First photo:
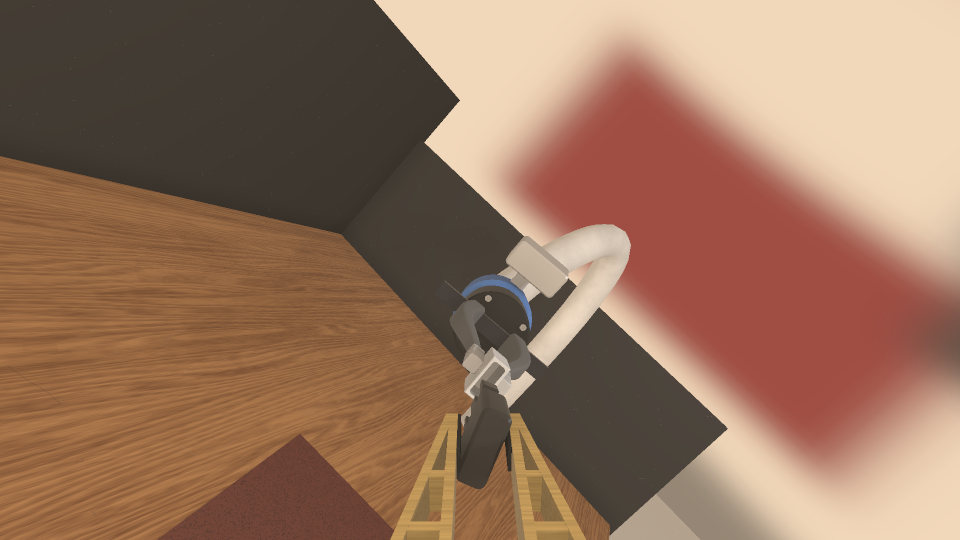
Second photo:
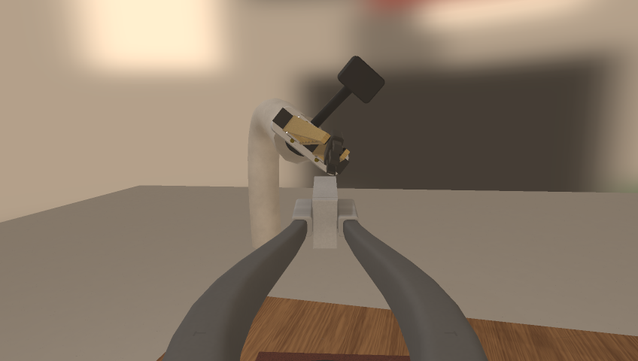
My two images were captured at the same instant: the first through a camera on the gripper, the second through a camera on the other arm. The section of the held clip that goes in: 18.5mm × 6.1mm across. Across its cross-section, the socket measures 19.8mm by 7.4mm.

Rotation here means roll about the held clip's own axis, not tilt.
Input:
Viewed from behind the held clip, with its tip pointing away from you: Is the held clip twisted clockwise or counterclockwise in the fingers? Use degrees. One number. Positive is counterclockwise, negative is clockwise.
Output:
-23.2
